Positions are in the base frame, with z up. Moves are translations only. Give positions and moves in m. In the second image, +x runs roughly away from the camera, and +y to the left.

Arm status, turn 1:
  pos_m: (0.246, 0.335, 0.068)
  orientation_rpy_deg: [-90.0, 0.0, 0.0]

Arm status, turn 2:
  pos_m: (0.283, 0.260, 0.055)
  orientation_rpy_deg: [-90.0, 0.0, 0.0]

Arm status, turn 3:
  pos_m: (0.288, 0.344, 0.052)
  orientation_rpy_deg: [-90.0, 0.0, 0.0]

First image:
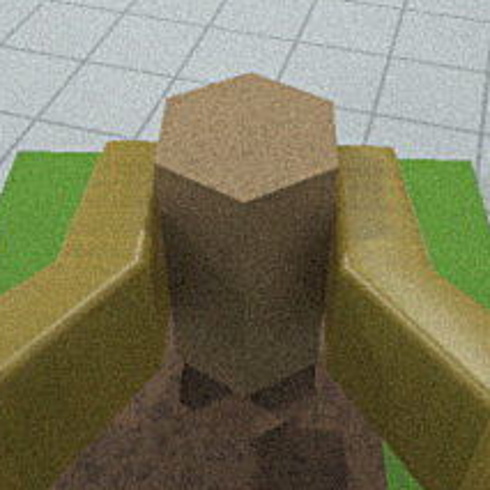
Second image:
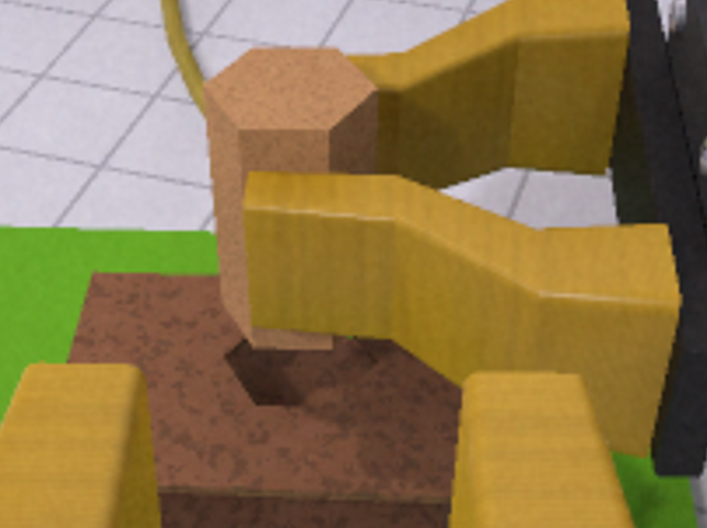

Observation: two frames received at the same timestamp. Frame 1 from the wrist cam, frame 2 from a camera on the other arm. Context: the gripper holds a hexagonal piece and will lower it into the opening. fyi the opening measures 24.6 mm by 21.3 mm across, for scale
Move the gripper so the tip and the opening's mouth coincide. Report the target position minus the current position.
(0.000, 0.000, -0.011)
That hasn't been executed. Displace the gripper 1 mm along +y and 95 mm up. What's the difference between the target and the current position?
(0.000, 0.001, 0.095)
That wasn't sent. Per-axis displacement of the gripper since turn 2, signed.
(0.005, 0.084, -0.003)
